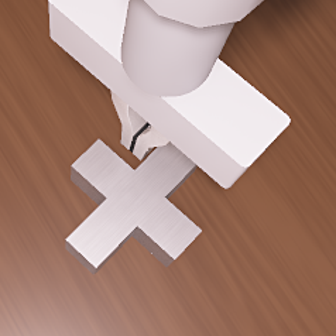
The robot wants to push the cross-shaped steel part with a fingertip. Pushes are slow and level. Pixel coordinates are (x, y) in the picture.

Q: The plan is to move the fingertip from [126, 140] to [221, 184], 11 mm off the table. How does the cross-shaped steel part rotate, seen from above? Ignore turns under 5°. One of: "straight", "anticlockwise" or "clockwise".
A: clockwise
